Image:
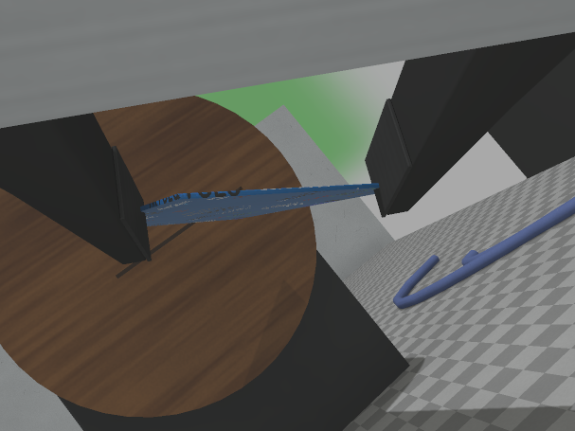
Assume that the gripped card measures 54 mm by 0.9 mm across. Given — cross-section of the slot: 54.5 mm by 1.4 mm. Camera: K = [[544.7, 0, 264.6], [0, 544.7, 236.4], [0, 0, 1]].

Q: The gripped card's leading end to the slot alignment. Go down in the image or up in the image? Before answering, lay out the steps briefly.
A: Tip at (163, 223), slot at (182, 230)
Gap along the axis ≈ 15.4 mm
Pushed straight in, it lands at (162, 235)
Its miss has a component of 6.2 px down in the image
Scale that way ≈ 2.78 px/mm
Offset = 6.2 / 2.78 = 2.2 mm
So: up
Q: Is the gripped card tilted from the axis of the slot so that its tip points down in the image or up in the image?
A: up
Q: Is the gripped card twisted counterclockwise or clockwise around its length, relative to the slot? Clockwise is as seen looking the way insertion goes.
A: clockwise
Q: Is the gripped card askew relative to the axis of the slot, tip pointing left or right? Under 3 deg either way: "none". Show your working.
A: Tip at (163, 223)
50 mm back along its center line: (231, 208)
If it were straight, that would be at (168, 166)
The difference has a component of 65.9 px right
At about 4.27 px/mm, that's 65.9 / 4.27 = 15.4 mm
Its back end leans asin(15.4 / 50) = 18° that way, so its tip points left
So: left
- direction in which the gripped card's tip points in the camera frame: [-0.49, 0.05, 0.87]
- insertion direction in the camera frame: [-0.20, 0.24, 0.95]
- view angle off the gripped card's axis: 19 deg
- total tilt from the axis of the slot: 20 deg
